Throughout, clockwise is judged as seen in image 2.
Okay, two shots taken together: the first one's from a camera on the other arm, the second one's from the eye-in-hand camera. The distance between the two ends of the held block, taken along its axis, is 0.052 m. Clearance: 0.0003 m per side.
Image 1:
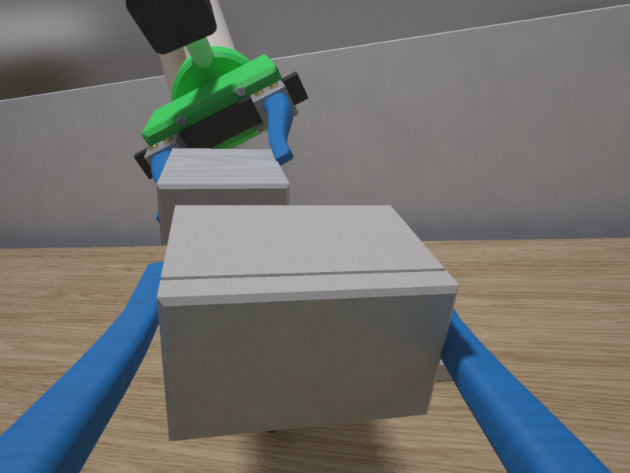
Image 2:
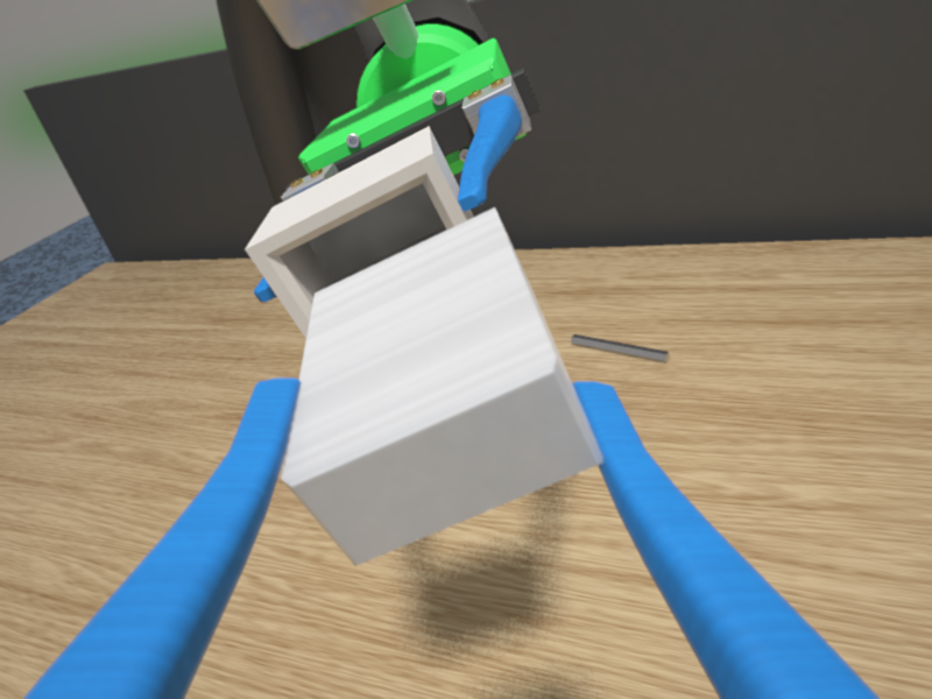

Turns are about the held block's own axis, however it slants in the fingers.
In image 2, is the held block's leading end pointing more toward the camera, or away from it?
away
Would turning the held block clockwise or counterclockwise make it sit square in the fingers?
clockwise
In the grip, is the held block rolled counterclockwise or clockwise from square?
counterclockwise
